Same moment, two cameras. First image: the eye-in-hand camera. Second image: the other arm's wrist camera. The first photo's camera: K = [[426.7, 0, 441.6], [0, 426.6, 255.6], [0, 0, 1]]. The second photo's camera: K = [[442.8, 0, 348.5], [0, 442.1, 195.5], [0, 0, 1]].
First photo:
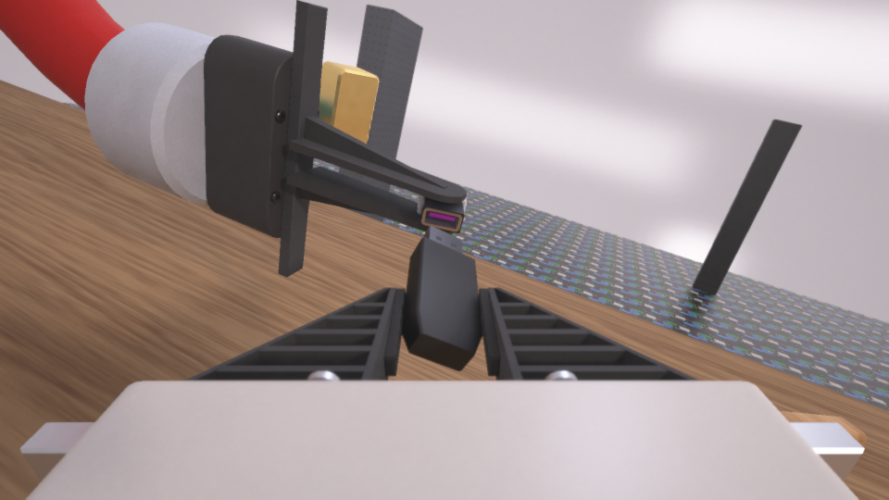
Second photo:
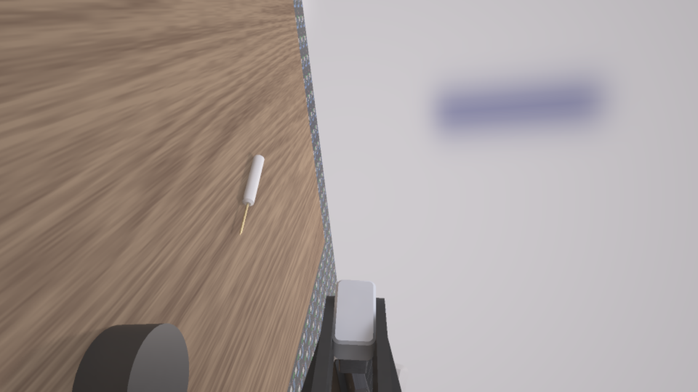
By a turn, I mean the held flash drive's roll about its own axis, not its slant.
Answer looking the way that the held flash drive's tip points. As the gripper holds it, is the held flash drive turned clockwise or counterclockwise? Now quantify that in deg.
clockwise, 28°

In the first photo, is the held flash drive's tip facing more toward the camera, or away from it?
away

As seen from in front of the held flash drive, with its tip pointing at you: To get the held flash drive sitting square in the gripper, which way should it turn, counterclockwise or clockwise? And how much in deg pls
clockwise, 28°
